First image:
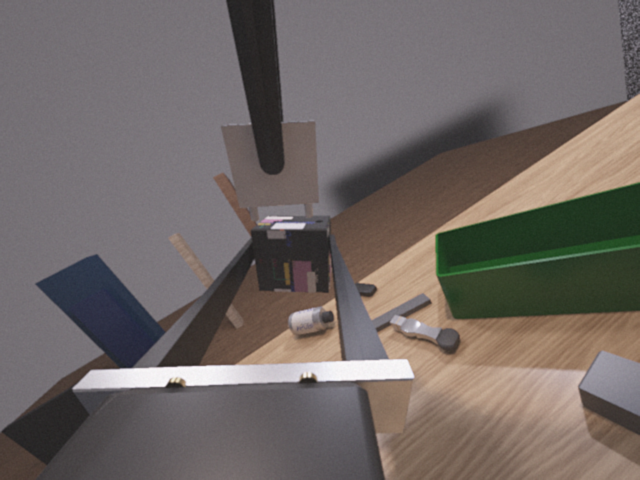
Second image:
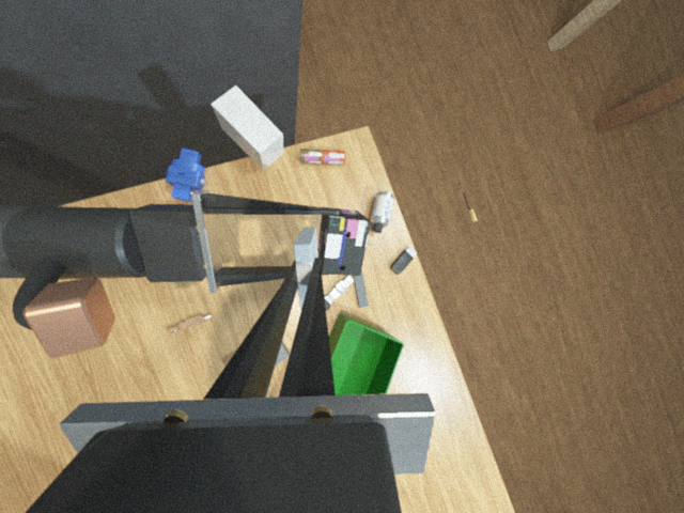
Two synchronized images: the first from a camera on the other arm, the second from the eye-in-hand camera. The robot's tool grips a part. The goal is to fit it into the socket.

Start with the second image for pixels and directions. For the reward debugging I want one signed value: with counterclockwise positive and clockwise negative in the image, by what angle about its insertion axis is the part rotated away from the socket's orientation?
10°

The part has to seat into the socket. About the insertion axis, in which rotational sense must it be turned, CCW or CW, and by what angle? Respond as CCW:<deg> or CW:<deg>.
CW:10

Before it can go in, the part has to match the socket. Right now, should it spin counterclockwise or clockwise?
clockwise

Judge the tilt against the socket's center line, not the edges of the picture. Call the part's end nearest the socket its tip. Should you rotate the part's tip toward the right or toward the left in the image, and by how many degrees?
Toward the left, 9°

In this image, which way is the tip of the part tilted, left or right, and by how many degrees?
Right, 9 degrees

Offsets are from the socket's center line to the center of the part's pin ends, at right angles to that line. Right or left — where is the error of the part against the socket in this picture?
Left

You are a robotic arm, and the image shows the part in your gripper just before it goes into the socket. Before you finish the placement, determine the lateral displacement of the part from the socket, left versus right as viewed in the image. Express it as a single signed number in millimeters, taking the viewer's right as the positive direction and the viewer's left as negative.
-25.9 mm

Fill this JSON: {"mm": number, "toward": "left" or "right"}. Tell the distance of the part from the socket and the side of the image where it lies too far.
{"mm": 25.9, "toward": "left"}

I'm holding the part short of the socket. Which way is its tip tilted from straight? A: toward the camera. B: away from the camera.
B

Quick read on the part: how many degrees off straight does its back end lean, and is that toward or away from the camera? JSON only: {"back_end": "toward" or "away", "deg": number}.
{"back_end": "toward", "deg": 4}

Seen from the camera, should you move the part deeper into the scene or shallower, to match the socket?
Deeper

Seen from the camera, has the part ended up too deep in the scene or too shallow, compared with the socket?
Too shallow

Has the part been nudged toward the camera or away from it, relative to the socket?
Toward it
